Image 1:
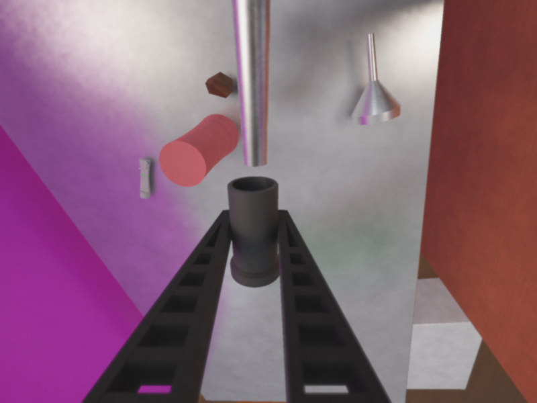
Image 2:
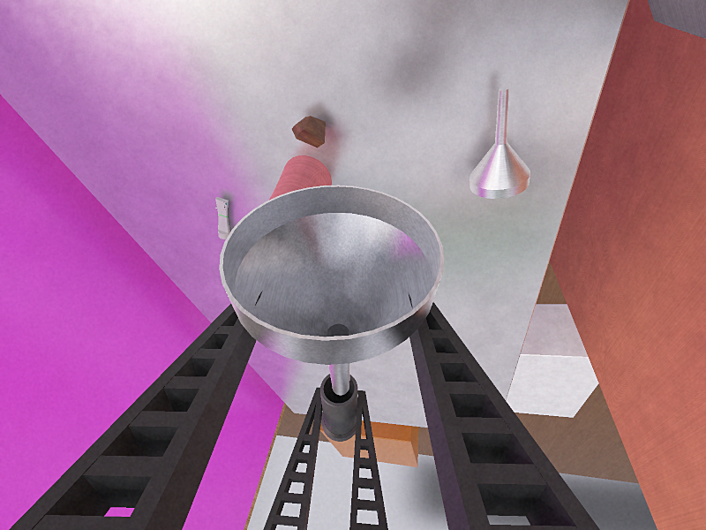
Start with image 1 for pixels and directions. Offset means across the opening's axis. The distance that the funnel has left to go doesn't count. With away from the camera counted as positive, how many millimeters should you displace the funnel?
4 mm
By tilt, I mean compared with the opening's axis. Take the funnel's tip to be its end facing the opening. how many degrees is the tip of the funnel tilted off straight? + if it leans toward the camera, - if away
-5°
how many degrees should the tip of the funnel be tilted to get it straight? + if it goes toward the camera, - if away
+5°
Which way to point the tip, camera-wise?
Toward the camera.
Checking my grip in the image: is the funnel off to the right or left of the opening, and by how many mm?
Right, 1 mm
